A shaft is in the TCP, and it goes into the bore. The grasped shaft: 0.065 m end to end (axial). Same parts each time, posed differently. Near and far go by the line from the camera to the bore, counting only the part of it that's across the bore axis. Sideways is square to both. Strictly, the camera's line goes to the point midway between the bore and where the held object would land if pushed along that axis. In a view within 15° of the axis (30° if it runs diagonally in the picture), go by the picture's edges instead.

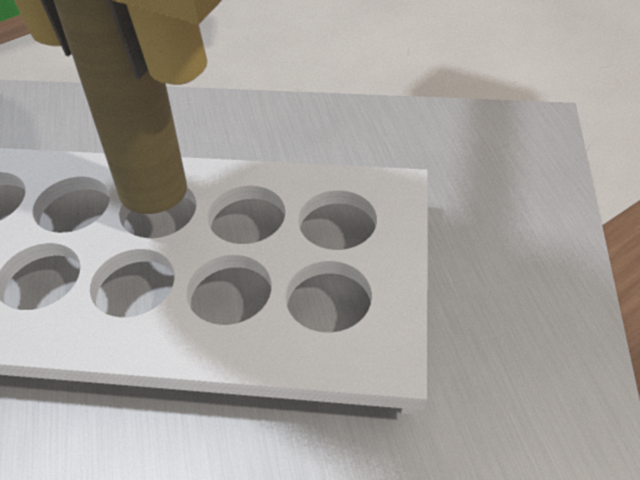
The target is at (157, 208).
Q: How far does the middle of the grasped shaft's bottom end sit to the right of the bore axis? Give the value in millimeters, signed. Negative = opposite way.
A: 0.4
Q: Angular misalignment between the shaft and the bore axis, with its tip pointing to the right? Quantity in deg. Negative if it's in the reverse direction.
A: -2
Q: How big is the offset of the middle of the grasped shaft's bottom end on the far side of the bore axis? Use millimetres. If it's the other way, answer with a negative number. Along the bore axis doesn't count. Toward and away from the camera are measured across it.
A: -3.1

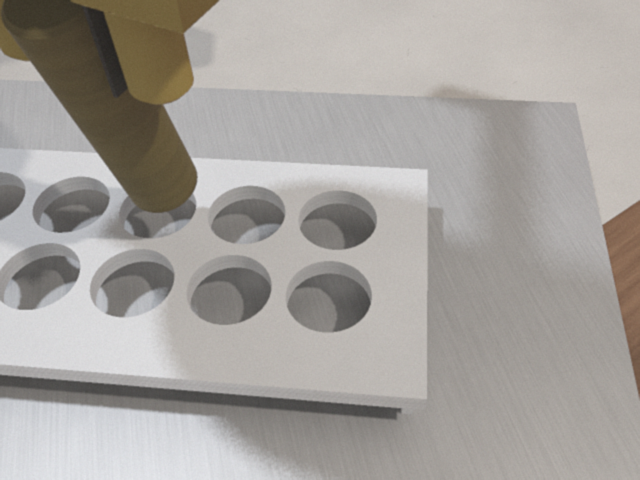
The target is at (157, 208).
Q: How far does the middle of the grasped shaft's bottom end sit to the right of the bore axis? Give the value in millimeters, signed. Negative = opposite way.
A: 3.8
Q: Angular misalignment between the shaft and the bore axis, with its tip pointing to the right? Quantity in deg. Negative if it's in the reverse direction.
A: 9
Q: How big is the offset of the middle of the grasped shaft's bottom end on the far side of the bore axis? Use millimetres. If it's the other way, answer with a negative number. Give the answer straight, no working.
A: -8.8

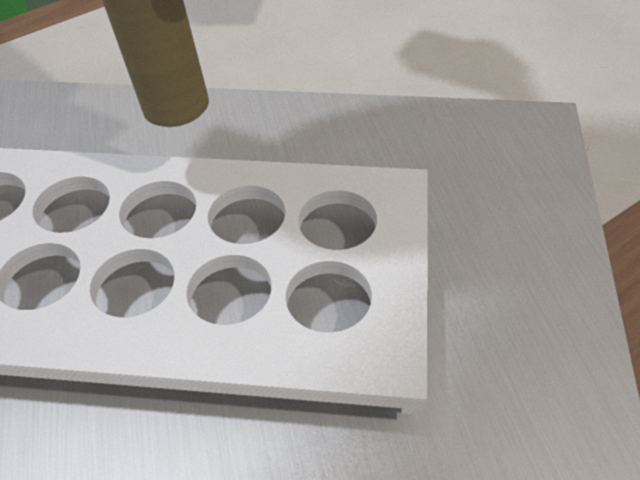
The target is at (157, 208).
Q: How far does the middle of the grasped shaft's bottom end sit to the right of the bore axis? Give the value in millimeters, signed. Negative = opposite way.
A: 13.2
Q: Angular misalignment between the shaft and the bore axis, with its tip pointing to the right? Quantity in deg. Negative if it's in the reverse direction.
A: 2
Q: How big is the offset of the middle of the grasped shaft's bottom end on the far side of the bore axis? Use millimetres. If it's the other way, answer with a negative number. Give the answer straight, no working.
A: 13.6

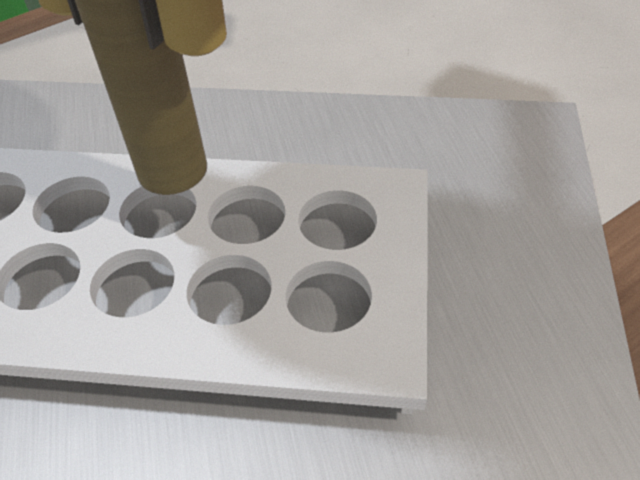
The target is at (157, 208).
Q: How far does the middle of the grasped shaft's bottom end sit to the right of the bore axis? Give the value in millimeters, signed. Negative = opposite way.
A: 7.1
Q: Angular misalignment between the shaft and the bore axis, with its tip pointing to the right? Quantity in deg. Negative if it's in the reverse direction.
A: 0
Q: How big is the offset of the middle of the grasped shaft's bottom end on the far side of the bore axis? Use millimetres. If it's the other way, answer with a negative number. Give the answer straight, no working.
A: -6.0

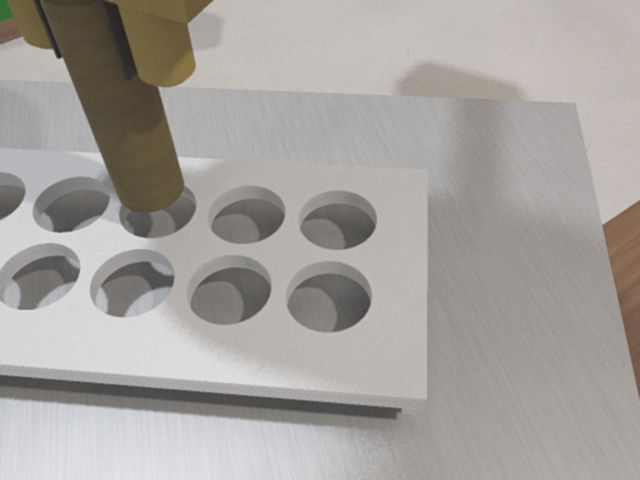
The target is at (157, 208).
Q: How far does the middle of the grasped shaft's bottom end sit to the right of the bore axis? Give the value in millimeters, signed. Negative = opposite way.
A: 0.0
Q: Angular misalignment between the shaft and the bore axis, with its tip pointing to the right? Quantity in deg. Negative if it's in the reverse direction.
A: 0
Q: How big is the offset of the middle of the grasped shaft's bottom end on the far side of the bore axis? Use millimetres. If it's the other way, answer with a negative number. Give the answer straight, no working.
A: 0.0

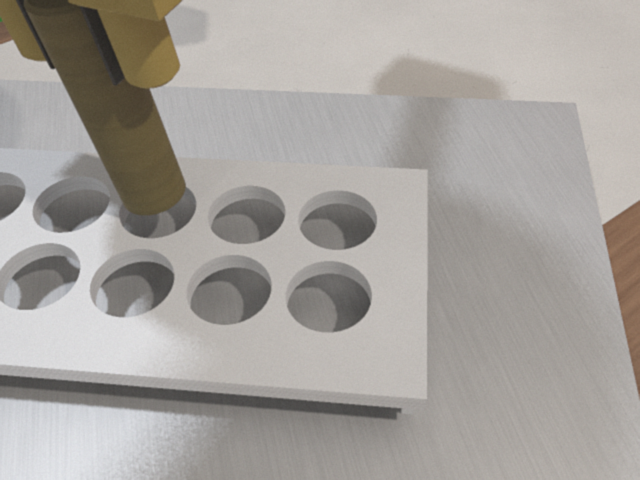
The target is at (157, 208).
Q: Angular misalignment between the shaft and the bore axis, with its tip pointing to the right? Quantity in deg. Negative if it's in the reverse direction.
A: 4
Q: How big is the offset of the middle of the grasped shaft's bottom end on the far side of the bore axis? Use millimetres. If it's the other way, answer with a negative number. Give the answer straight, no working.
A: 2.5

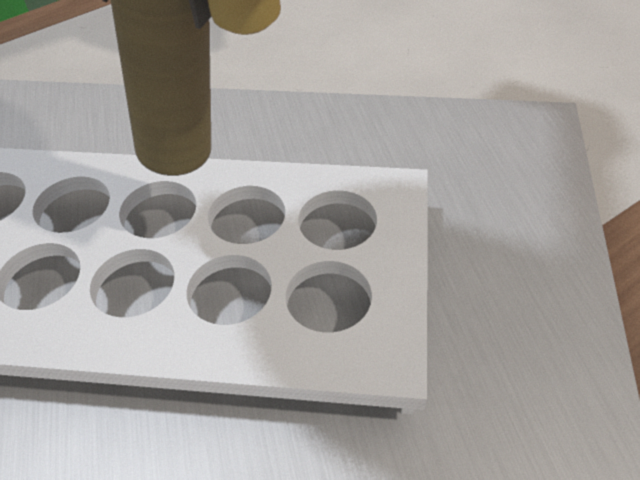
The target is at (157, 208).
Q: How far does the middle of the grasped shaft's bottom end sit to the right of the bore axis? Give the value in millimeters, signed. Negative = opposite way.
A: 8.7
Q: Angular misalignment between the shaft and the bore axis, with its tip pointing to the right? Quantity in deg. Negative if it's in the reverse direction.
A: -7
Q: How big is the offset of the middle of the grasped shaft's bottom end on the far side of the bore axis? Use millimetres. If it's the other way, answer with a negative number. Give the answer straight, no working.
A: -10.8

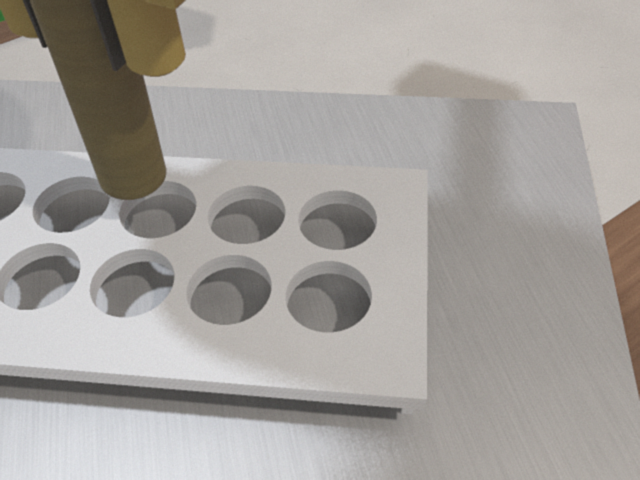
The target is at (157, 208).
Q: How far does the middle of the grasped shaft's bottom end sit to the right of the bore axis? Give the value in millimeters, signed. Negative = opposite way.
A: -3.6
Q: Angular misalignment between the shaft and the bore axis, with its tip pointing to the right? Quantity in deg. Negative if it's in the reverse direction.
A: -2
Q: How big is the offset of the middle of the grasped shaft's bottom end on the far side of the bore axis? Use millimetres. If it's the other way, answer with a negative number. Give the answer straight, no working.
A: 4.0
